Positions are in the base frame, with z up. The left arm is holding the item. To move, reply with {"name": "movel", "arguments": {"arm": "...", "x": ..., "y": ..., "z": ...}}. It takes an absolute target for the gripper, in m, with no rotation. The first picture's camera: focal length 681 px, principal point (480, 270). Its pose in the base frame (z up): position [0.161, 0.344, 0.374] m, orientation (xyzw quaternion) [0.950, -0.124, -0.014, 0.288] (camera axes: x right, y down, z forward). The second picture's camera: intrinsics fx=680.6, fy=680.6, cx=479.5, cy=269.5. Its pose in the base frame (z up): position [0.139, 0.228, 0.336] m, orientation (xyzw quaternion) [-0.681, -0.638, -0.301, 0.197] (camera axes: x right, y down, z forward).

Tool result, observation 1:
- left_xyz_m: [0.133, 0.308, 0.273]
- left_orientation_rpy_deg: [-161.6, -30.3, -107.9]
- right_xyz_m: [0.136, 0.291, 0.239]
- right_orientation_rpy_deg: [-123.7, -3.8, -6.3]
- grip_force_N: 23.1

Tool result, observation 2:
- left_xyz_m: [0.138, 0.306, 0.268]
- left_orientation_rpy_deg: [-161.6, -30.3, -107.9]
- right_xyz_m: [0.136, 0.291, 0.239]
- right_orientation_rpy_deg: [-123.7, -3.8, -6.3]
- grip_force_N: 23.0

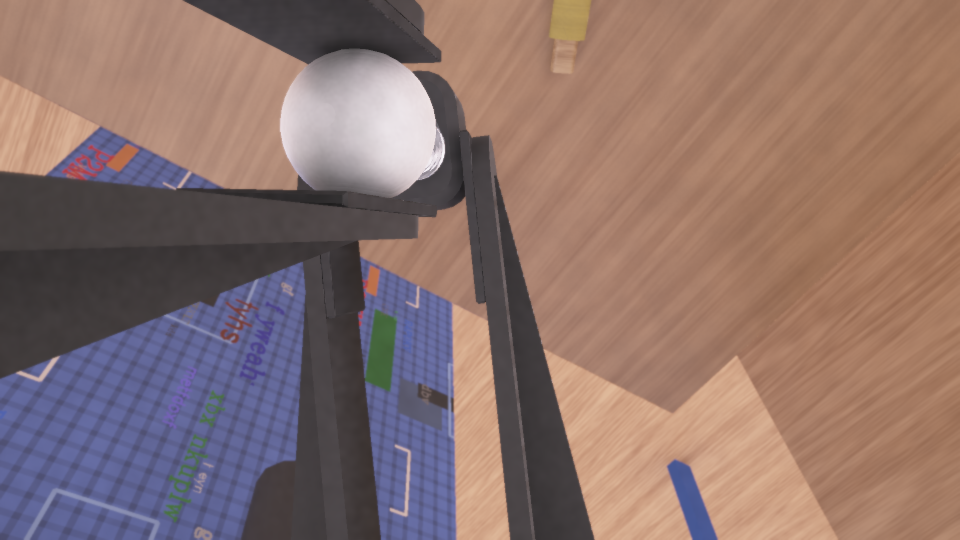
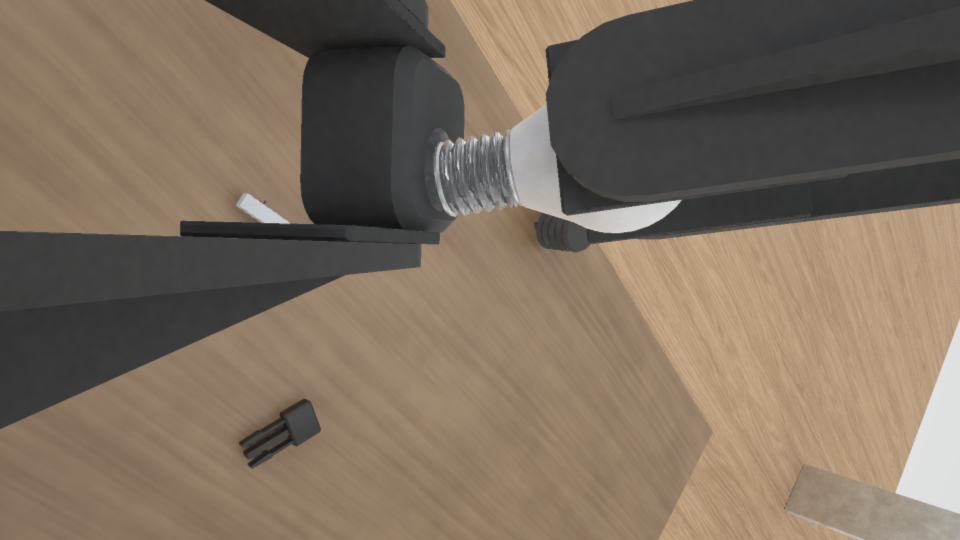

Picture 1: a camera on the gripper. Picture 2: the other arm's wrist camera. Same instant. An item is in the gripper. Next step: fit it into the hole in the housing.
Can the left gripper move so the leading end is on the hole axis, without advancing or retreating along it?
{"name": "movel", "arguments": {"arm": "left", "x": 0.136, "y": 0.308, "z": 0.267}}
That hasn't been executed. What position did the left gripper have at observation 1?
[0.133, 0.308, 0.273]
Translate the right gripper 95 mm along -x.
{"name": "movel", "arguments": {"arm": "right", "x": 0.041, "y": 0.291, "z": 0.239}}
